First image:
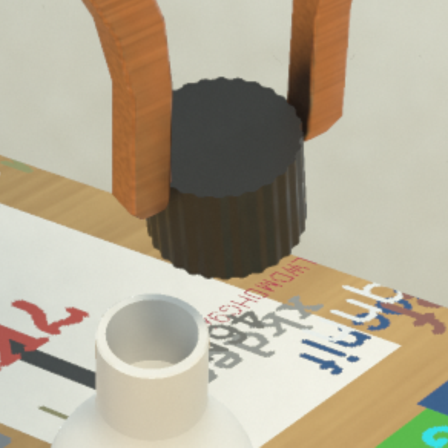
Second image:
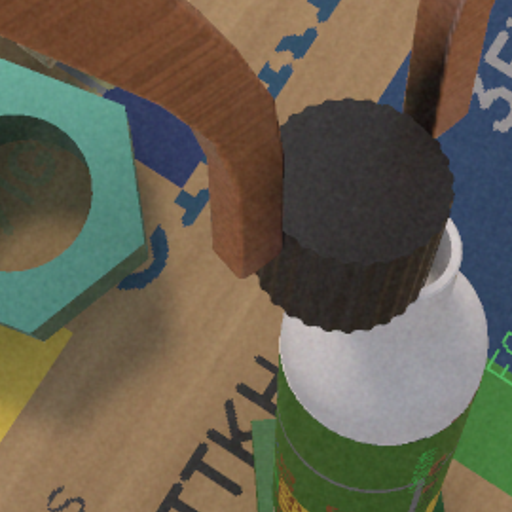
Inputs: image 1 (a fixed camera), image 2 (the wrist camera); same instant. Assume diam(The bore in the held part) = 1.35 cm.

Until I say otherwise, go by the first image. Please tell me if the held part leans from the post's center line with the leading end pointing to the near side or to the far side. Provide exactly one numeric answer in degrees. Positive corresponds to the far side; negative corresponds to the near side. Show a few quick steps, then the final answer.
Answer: Leading end at (226, 218)
10 mm back along its center line: (221, 156)
If it were straight, that would be at (228, 152)
The difference has a component of 3.6 px to the near side
At about 6.48 px/mm, that's 3.6 / 6.48 = 0.6 mm
Its tail end leans asin(0.6 / 10) = 3° that way, so its leading end points to the far side
So: 3
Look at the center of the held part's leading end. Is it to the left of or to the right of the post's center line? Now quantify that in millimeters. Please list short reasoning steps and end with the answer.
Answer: Leading end at (226, 218), post at (152, 333)
Gap along the axis ≈ 12.3 mm
Pushed straight on, it lands at (224, 295)
Its miss has a component of 71.7 px right
Scale that way ≈ 8.94 px/mm
Offset = 71.7 / 8.94 = 8.0 mm
So: Right, 8.0 mm
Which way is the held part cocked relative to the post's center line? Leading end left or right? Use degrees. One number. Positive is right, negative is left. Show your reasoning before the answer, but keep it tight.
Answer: Leading end at (226, 218)
10 mm back along its center line: (221, 156)
If it were straight, that would be at (228, 152)
The difference has a component of 6.8 px left
At about 9.32 px/mm, that's 6.8 / 9.32 = 0.7 mm
Its tail end leans asin(0.7 / 10) = 4° that way, so its leading end points right
So: 4
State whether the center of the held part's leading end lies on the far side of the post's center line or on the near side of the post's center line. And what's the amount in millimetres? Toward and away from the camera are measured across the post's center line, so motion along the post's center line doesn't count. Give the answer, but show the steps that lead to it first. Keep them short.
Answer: The first image: leading end at (226, 218), post at (152, 333)
The second image: leading end at (339, 250), post at (402, 246)
Let g be the gap along the axis, d the offset away from the first image's camera, and s the offset to the right in the first image
s ≈ 8.0 mm
In the first image it looks 12.6 mm out along the axis: 0.67 g + 0.74 d - 0.01 s = 12.6
In the second image it looks -1.7 mm out along the axis: 0.45 g - 0.85 d - 0.26 s = -1.7
Solving: g = 12.3 mm, d = 6.0 mm
So: Far side, 6.0 mm
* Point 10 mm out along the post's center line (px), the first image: (152, 271)
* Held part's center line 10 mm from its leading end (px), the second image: (352, 196)
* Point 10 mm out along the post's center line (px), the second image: (411, 202)
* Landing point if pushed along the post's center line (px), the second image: (333, 302)
